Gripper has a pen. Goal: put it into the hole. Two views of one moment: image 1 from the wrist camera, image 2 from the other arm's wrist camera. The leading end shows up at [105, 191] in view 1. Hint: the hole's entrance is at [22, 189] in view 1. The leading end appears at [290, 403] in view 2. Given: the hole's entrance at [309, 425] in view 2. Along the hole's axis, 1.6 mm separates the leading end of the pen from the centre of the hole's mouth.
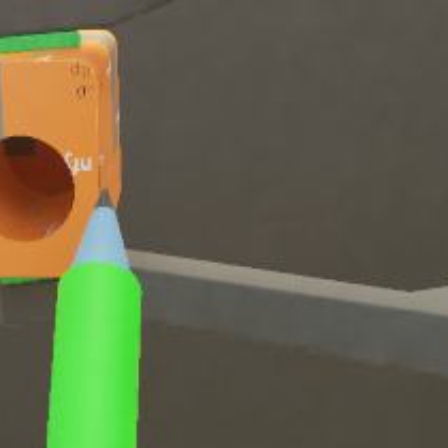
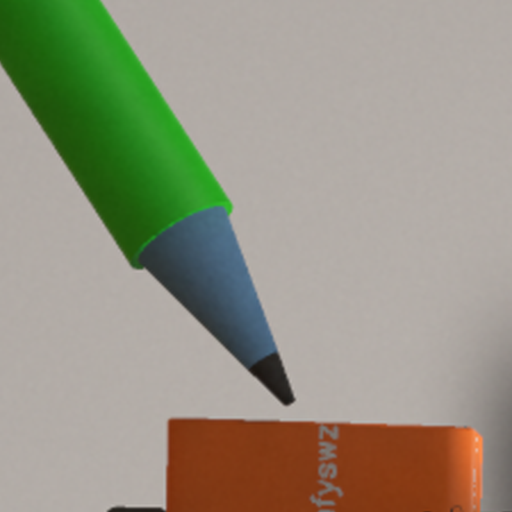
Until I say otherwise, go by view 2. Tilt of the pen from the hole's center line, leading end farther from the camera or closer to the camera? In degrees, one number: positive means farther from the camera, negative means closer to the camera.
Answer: -7
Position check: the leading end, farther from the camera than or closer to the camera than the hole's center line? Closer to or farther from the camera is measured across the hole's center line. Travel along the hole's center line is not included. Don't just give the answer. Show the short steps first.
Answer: Leading end at [290, 403], hole at [309, 425]
Gap along the axis ≈ 1.6 mm
Pushed straight in, it lands at [290, 420]
Its miss has a component of 4.3 px closer to the camera
Scale that way ≈ 0.38 px/mm
Offset = 4.3 / 0.38 = 11.3 mm
Answer: closer
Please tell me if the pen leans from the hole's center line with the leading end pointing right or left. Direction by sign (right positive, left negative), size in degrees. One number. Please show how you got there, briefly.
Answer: Leading end at [290, 403]
30 mm back along its center line: [114, 130]
If it were straight, that would be at [299, 76]
The difference has a component of 185.6 px left
At about 11.07 px/mm, that's 185.6 / 11.07 = 16.8 mm
Its back end leans asin(16.8 / 30) = 34° that way, so its leading end points right
Answer: 34
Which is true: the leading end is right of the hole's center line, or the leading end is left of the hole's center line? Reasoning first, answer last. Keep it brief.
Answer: Leading end at [290, 403], hole at [309, 425]
Gap along the axis ≈ 1.6 mm
Pushed straight in, it lands at [290, 420]
Its miss has a component of 19.3 px left
Scale that way ≈ 10.51 px/mm
Offset = 19.3 / 10.51 = 1.8 mm
Answer: left
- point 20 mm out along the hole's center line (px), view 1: [7, 213]
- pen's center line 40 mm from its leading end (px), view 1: [93, 420]
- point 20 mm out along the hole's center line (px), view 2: [314, 223]
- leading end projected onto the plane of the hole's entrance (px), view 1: [105, 189]
